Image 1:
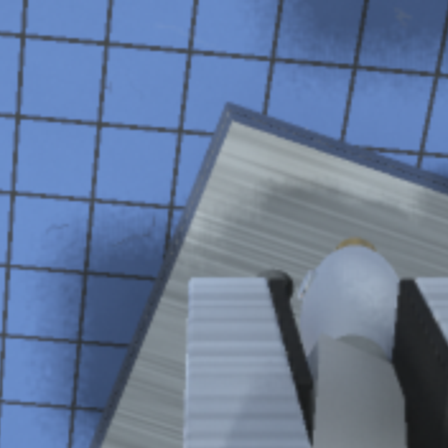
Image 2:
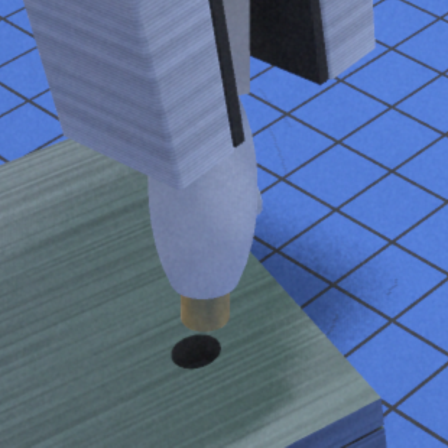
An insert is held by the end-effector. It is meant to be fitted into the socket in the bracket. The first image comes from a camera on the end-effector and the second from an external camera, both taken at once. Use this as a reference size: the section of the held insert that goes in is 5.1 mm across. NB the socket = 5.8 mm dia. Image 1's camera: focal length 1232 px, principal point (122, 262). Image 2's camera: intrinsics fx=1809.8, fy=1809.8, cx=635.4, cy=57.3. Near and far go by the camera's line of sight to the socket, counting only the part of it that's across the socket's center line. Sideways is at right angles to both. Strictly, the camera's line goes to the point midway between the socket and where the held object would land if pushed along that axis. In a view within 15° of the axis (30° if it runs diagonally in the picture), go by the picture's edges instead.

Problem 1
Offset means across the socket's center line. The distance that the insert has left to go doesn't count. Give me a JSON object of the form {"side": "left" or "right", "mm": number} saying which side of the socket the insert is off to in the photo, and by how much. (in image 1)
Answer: {"side": "right", "mm": 11}
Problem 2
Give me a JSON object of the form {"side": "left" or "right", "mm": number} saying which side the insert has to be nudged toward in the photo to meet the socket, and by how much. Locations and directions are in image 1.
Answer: {"side": "left", "mm": 11}
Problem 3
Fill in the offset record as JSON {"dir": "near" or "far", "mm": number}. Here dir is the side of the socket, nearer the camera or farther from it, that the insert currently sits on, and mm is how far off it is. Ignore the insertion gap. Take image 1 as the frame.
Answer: {"dir": "near", "mm": 8}
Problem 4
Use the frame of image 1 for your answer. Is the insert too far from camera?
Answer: No
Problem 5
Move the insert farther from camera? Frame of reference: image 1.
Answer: Yes
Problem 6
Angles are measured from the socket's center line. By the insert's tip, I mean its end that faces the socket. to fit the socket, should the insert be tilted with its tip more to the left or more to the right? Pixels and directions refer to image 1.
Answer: left
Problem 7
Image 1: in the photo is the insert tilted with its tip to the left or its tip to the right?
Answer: right
